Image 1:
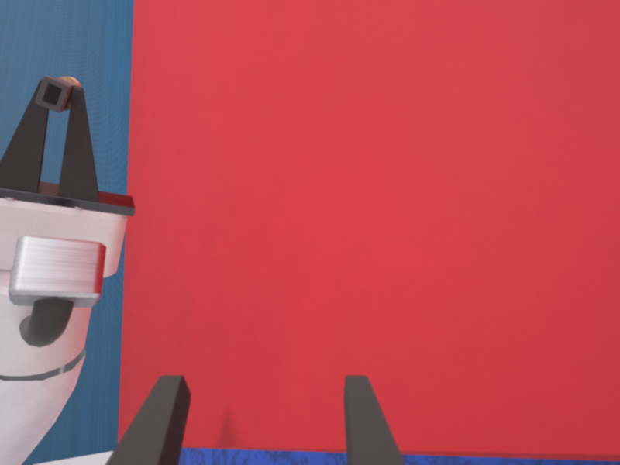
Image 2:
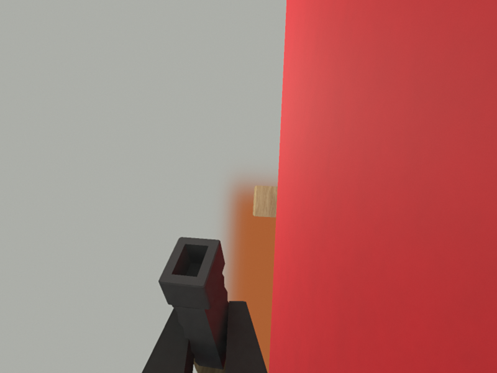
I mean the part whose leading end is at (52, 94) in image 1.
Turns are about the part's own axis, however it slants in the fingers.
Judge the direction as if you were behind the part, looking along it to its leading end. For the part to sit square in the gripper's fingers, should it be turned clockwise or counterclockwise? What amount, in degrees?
11° clockwise
